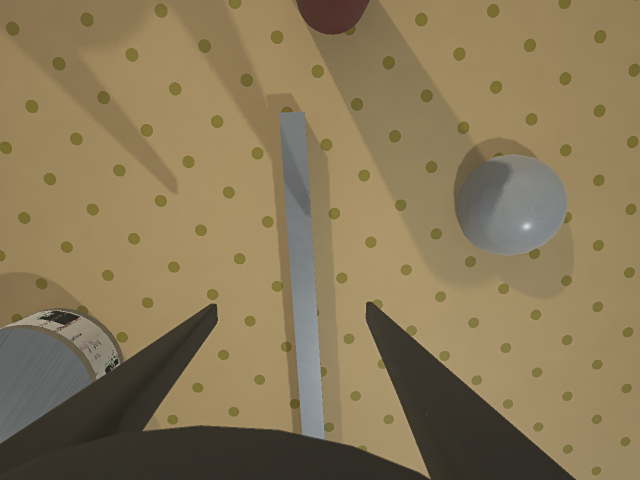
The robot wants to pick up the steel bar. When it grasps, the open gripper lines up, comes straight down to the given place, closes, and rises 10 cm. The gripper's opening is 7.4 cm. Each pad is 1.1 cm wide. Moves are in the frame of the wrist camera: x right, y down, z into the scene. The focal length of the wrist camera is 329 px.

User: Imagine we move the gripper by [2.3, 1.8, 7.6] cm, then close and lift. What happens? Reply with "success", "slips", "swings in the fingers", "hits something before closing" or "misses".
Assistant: success
